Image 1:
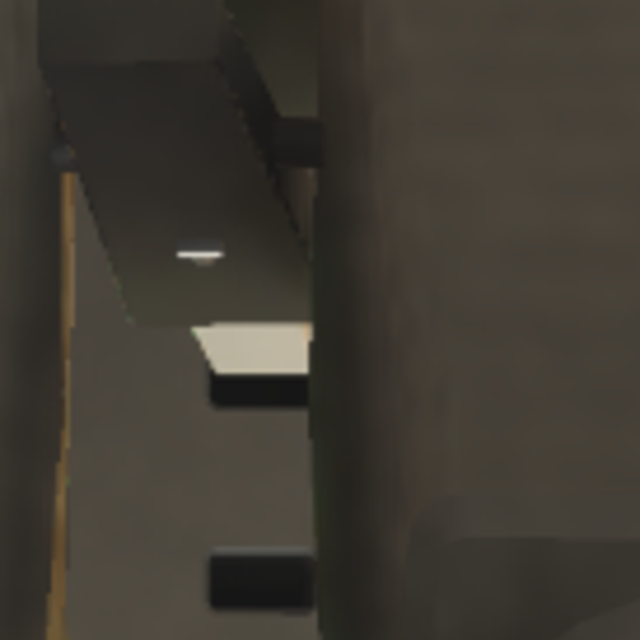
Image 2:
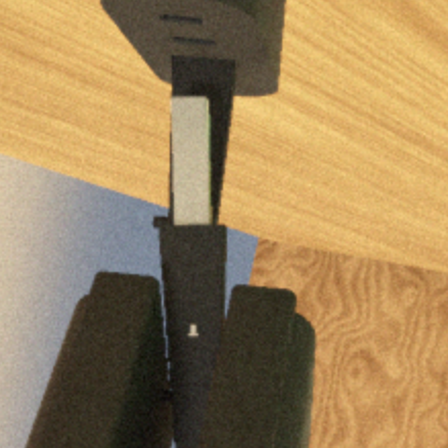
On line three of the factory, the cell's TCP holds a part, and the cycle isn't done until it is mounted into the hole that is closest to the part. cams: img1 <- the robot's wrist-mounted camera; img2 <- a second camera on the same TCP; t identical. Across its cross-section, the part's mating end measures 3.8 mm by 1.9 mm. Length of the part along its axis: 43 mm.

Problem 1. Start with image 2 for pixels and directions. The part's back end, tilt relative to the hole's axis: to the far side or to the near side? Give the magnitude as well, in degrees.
Near side, 1°

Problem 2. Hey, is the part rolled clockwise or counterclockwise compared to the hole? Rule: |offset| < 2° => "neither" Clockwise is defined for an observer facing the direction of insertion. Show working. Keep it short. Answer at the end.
Across its tip, its midline runs from (172, 99) to (207, 98)
Matched to the hole, that would run from (172, 99) to (207, 98)
So it's rolled about 0°
Answer: neither

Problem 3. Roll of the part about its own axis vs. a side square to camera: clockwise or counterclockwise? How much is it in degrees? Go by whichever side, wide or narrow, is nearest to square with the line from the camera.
Counterclockwise, 9°

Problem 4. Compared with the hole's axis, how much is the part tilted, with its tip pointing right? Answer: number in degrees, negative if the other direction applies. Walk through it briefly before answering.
Tip at (190, 99)
30 mm back along its center line: (196, 381)
If it were straight, that would be at (168, 379)
The difference has a component of 27.9 px right
At about 9.23 px/mm, that's 27.9 / 9.23 = 3.0 mm
Its back end leans asin(3.0 / 30) = 6° that way, so its tip points left
Answer: -6
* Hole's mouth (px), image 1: (260, 377)
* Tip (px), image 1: (265, 350)
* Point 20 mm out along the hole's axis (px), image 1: (275, 272)
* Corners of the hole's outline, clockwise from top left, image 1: (208, 350), (312, 351), (313, 405), (208, 404)
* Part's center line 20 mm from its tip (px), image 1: (216, 234)
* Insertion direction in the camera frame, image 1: [0.02, 0.37, 0.93]
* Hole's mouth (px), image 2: (194, 41)
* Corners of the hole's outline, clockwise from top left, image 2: (173, 37), (212, 40), (215, 46), (177, 42)
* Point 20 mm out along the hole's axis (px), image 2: (180, 233)
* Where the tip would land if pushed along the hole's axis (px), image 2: (194, 41)
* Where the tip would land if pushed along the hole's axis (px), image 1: (261, 377)
